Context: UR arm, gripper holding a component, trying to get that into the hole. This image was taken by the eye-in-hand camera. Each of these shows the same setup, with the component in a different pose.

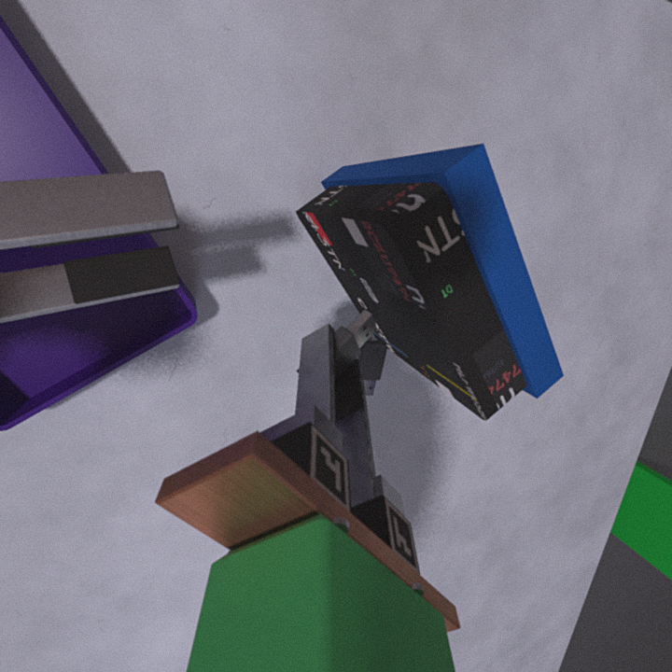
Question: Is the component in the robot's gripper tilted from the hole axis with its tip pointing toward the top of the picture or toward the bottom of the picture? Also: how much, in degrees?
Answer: up, 7°

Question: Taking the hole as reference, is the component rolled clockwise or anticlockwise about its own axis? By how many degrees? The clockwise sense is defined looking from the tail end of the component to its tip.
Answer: clockwise, 28°

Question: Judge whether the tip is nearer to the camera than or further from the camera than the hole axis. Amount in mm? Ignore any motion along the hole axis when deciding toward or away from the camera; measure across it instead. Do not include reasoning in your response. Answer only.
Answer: nearer, 17.8 mm

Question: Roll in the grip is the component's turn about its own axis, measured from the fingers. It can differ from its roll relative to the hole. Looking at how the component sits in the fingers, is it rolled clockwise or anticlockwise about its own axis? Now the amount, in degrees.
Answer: clockwise, 28°

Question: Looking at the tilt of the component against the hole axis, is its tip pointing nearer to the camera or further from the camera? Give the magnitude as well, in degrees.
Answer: further, 7°
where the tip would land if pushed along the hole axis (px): (391, 303)

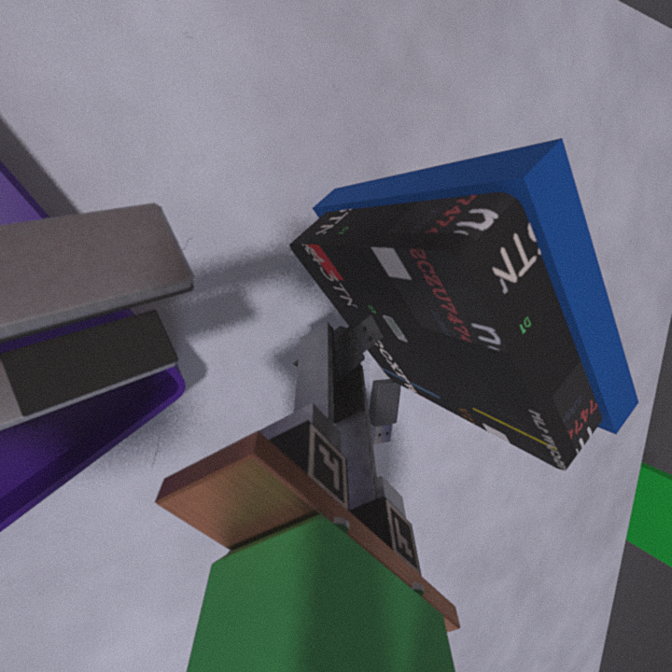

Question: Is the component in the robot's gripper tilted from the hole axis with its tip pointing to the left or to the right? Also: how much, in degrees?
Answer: right, 6°

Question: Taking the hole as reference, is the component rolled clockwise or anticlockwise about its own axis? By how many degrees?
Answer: anticlockwise, 1°

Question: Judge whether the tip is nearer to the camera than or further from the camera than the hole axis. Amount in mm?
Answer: further, 12.2 mm

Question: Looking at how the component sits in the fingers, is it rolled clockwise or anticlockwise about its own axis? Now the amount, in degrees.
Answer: anticlockwise, 1°

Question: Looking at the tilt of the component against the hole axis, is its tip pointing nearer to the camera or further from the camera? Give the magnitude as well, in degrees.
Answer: further, 4°
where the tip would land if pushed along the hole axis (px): (376, 323)

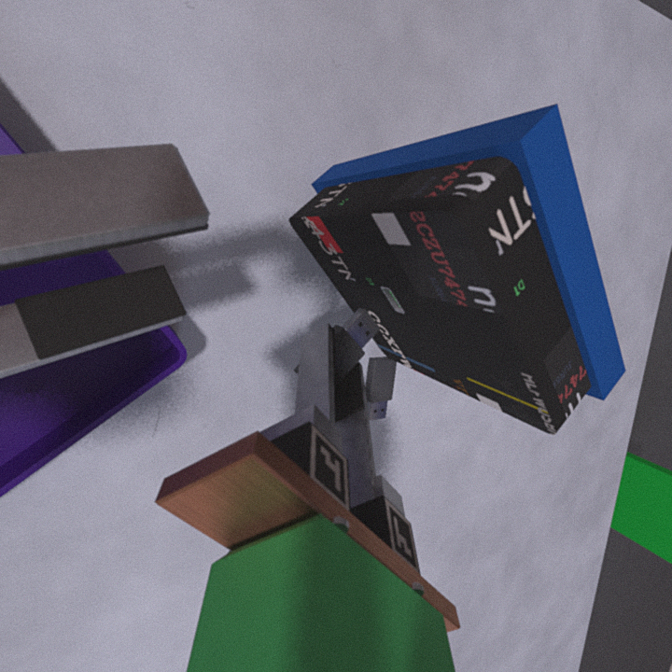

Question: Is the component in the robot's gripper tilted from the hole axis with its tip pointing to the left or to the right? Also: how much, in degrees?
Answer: left, 2°

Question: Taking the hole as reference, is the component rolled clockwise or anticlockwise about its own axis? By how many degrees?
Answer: anticlockwise, 1°

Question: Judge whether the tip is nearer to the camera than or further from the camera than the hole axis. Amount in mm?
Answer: further, 8.2 mm

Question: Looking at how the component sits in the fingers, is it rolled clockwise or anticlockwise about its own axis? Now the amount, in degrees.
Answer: 0°

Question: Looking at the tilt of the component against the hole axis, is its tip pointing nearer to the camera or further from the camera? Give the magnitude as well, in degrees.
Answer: nearer, 3°
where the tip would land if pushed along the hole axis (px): (385, 302)

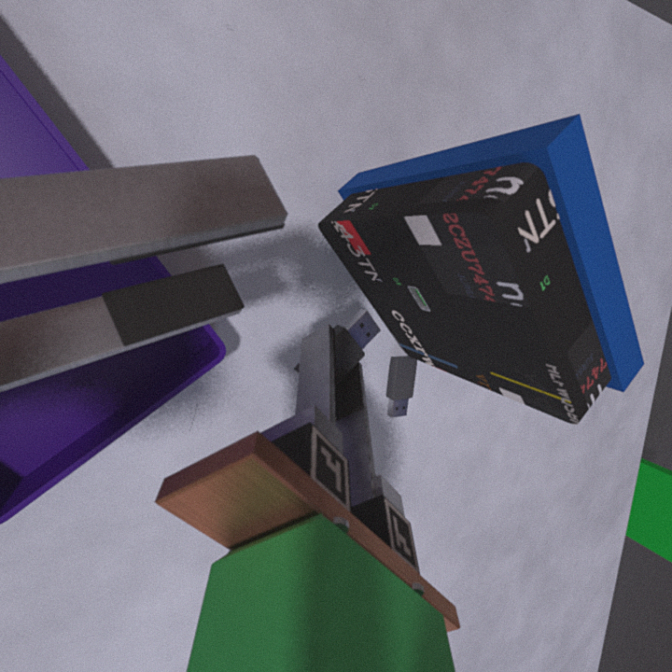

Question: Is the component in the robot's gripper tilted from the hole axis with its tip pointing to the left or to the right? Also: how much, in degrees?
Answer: 0°

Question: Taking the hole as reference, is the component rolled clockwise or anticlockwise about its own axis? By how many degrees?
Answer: clockwise, 1°

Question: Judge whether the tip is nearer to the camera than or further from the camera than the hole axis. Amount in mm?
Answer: further, 2.5 mm

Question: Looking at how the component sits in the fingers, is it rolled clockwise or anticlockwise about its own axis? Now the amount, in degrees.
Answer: clockwise, 1°

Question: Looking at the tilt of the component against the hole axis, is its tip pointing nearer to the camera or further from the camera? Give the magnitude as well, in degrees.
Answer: 0°
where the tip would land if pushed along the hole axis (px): (403, 287)

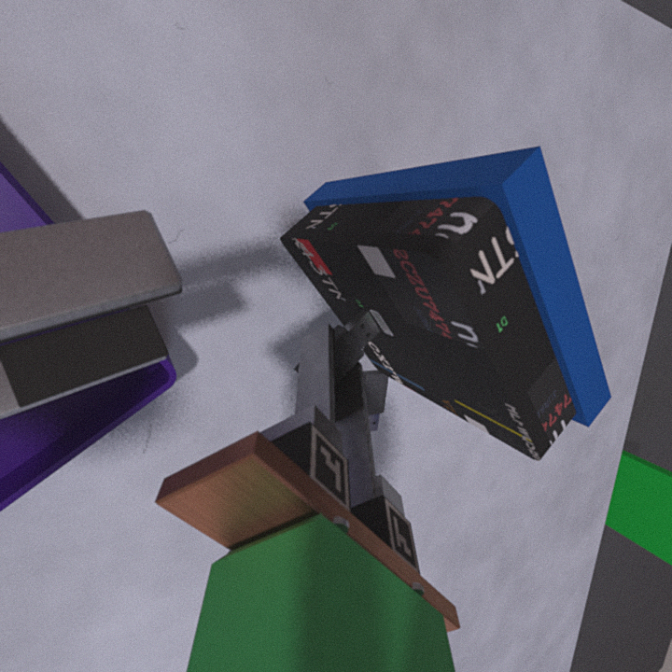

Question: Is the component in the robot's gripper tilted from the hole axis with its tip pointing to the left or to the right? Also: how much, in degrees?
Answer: 0°

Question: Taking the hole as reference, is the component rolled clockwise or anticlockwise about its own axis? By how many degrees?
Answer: clockwise, 5°

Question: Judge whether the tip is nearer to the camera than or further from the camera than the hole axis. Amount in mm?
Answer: further, 6.0 mm

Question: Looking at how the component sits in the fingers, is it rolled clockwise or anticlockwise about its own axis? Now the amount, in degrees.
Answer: clockwise, 8°

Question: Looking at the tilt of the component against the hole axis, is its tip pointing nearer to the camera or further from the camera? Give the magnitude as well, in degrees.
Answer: 0°
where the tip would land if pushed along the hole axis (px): (371, 319)

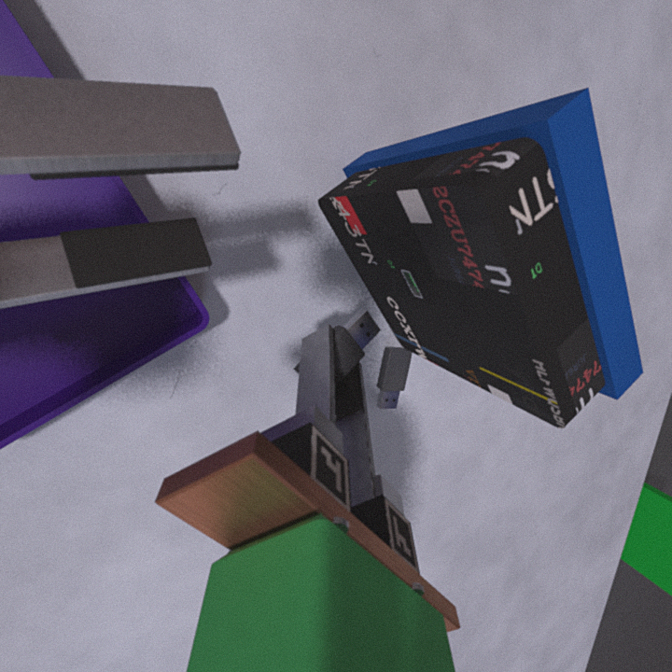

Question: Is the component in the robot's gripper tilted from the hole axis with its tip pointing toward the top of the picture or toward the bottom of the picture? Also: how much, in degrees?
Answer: up, 5°

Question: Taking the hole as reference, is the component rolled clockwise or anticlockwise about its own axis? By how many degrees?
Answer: 0°

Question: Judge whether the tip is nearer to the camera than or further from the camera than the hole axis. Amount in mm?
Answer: further, 8.6 mm

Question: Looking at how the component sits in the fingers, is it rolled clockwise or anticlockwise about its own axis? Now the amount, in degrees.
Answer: 0°

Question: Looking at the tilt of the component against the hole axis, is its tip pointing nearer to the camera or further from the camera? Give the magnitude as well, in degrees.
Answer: further, 2°
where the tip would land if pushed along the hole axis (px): (406, 290)

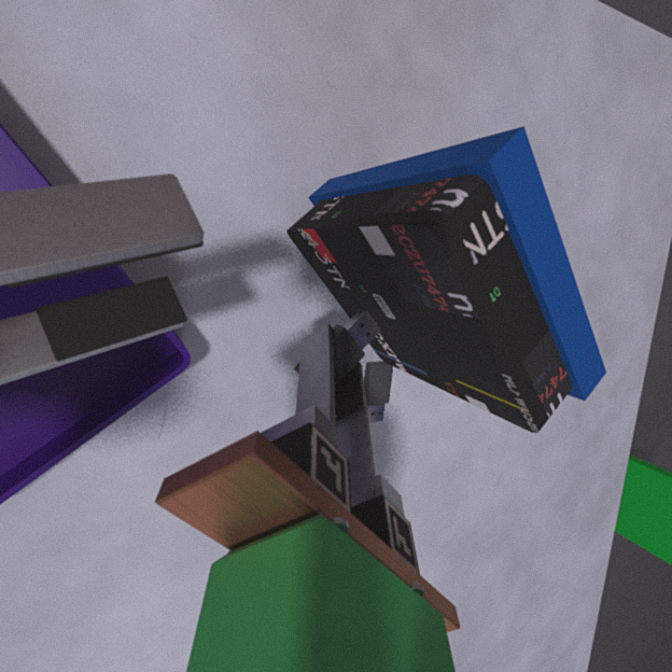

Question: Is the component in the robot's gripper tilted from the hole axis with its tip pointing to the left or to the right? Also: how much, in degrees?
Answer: 0°

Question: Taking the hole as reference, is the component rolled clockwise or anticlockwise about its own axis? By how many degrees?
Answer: 0°

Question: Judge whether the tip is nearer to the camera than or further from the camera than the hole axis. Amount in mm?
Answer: 0.0 mm

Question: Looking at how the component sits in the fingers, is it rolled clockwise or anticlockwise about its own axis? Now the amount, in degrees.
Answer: 0°

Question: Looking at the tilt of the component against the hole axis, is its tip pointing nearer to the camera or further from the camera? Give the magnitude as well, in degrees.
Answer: 0°
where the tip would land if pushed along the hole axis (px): (384, 306)

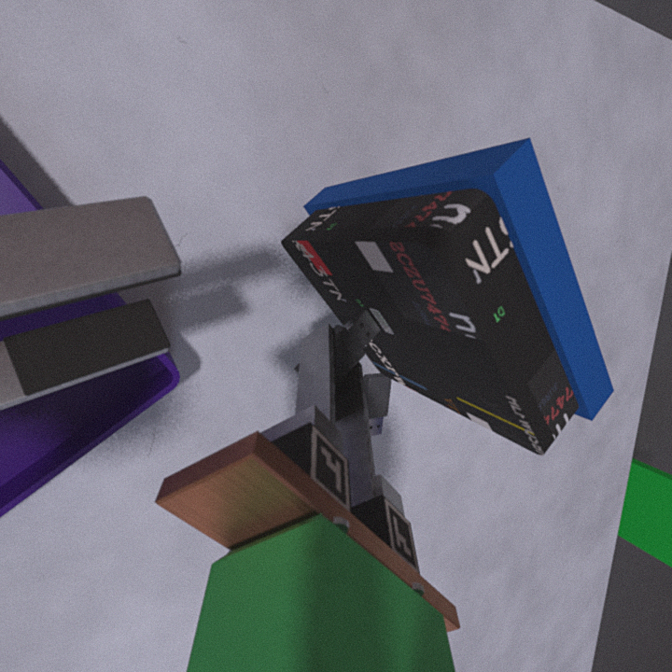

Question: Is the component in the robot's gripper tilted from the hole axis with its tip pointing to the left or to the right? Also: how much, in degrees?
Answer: 0°

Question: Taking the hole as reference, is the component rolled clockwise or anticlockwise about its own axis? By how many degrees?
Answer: clockwise, 1°

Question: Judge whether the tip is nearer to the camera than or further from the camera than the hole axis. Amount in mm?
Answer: further, 5.2 mm

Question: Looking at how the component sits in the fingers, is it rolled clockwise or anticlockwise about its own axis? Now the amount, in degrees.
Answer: clockwise, 1°

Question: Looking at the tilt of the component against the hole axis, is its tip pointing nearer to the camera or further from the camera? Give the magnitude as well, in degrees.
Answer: 0°
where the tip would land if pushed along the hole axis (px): (372, 317)
